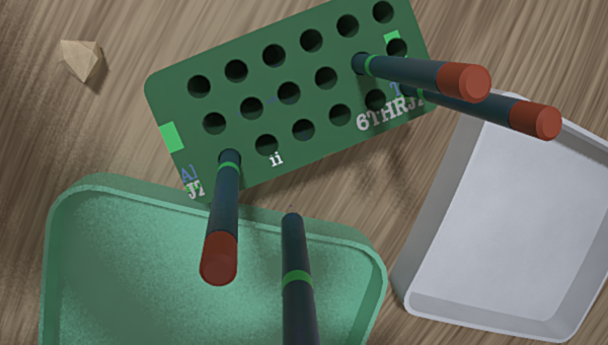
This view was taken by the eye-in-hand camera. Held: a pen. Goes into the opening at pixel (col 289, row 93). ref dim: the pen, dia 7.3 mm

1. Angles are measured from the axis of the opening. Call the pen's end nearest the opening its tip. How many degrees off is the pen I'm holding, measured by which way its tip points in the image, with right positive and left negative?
4°
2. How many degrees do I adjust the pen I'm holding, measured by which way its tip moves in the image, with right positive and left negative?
-4°
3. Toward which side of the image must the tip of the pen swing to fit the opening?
Left
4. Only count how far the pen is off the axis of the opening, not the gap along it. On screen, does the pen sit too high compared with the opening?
No
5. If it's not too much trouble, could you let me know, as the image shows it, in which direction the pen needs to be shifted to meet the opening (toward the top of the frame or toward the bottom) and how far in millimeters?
Toward the top of the frame, 38.8 mm
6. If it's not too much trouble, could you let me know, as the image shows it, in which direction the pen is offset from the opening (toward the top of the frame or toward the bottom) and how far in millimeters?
Toward the bottom of the frame, 38.8 mm
